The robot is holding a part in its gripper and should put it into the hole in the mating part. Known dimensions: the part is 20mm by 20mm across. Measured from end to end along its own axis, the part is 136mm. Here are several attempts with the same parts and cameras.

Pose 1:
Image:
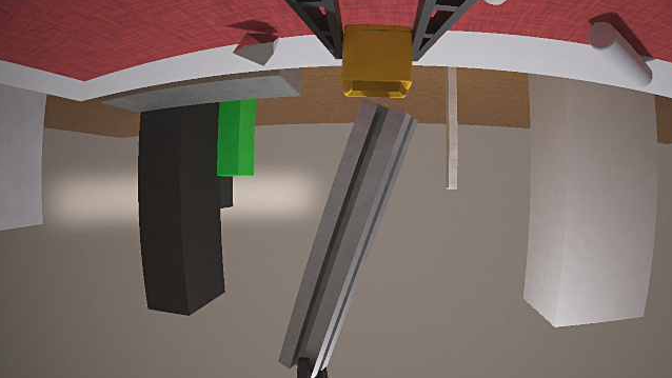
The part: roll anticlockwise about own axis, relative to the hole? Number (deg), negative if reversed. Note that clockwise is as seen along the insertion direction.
22
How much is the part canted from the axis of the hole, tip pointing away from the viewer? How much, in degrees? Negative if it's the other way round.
-7
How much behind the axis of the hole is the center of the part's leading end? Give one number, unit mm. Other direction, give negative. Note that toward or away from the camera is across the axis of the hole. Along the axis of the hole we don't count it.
6.7
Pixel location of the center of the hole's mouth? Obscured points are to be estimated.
[375, 89]

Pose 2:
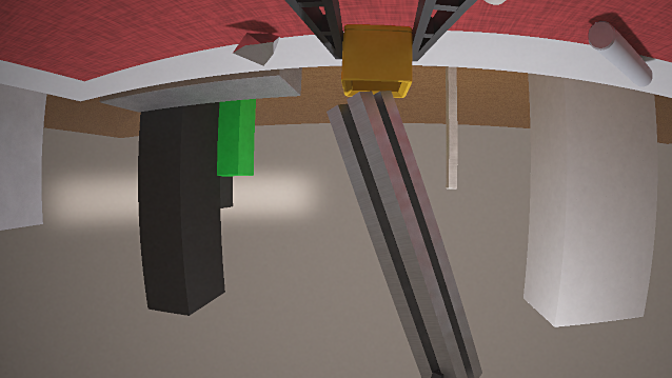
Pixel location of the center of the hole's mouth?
[375, 89]

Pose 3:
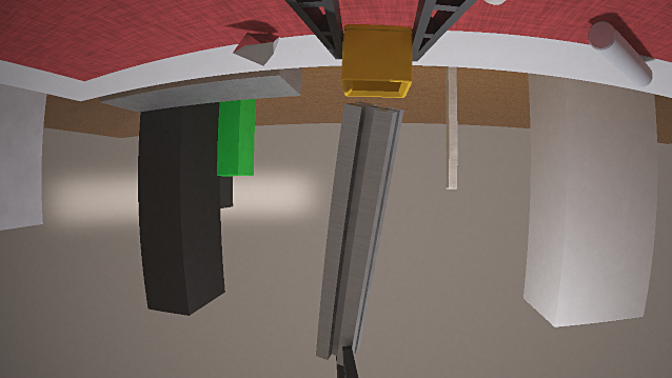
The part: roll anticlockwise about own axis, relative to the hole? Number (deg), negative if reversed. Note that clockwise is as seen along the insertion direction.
17
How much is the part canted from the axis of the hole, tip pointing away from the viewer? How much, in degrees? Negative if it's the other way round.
-18
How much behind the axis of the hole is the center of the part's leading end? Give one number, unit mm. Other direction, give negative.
0.0
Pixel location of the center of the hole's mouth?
[375, 89]

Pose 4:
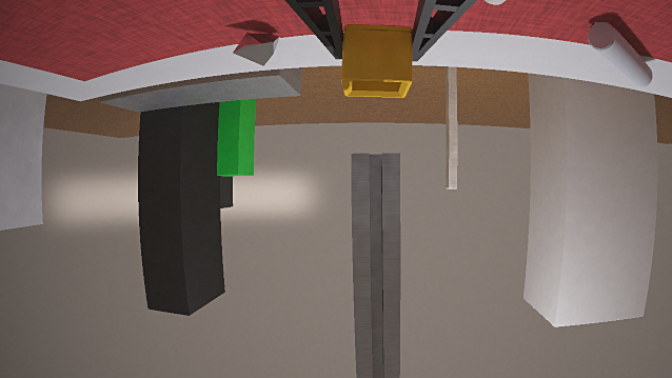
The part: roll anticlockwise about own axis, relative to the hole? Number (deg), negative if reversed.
-1
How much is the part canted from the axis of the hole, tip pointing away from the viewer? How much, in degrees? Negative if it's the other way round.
0
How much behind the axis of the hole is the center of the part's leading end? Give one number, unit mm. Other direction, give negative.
9.3
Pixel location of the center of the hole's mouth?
[375, 89]

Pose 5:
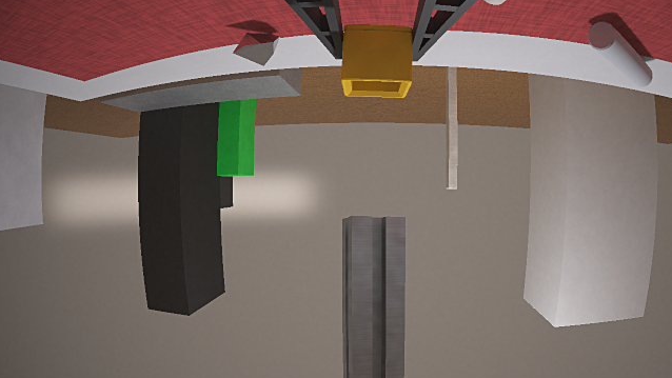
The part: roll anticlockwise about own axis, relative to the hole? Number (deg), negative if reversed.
-13
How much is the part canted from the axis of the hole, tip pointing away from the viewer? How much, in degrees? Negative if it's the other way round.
10
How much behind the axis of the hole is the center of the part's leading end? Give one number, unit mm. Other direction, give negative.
-8.3
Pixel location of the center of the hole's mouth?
[375, 89]
